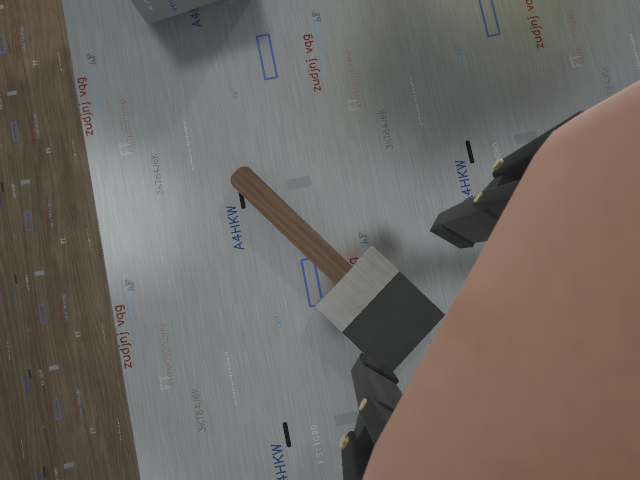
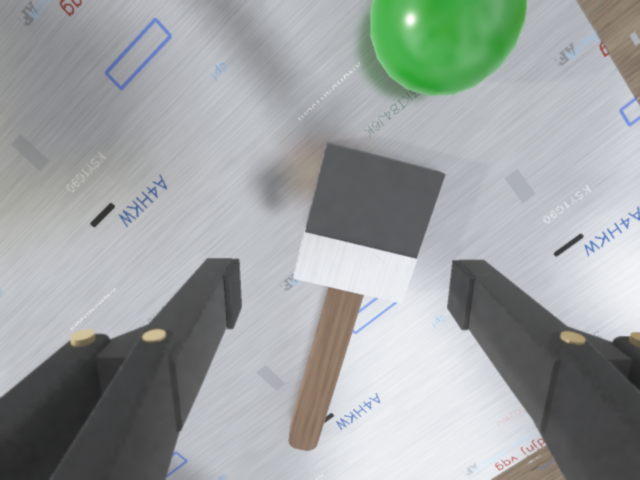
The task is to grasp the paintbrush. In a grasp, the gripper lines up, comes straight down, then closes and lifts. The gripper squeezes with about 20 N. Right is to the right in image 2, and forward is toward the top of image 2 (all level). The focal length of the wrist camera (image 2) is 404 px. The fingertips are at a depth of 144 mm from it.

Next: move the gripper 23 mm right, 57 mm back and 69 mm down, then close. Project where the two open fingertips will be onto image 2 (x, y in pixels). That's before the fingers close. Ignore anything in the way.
[310, 328] and [441, 328]

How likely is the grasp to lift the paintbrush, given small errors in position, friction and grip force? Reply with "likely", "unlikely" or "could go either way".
likely
